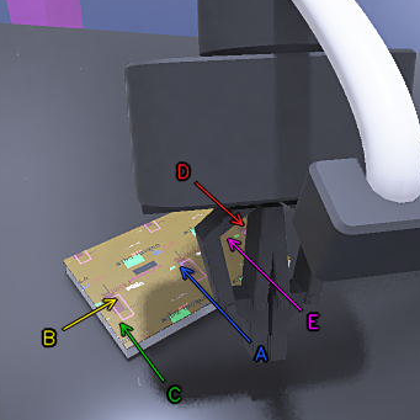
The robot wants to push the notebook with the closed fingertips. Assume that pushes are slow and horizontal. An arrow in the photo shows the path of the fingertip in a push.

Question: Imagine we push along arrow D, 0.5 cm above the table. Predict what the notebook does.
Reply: It slides, and turns clockwise by about 20° (seen from above).
